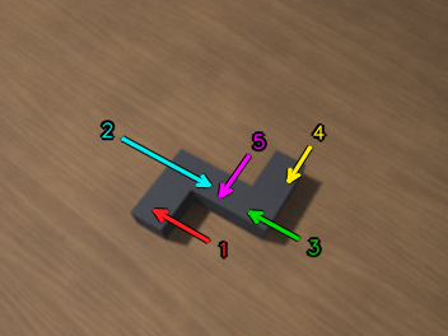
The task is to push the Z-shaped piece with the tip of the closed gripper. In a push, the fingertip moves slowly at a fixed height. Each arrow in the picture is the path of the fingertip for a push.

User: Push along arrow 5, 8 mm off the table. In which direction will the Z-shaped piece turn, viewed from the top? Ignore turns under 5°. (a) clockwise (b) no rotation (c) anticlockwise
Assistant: b
